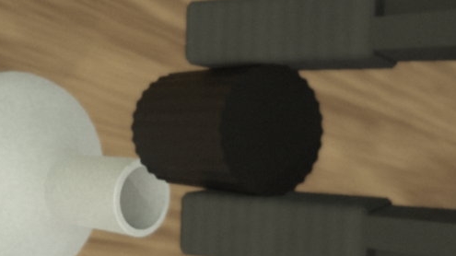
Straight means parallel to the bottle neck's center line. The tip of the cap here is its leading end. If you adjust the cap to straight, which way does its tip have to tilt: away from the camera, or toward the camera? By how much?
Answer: Toward the camera, 13 degrees
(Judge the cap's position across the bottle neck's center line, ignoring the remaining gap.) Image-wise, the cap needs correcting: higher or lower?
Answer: Lower
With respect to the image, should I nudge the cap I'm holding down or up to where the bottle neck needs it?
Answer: down
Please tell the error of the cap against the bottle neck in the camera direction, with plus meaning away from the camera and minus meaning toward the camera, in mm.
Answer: +0.7 mm
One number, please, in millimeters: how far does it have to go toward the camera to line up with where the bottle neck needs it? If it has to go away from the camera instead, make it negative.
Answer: +0.7 mm
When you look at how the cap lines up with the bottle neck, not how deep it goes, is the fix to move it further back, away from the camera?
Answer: No
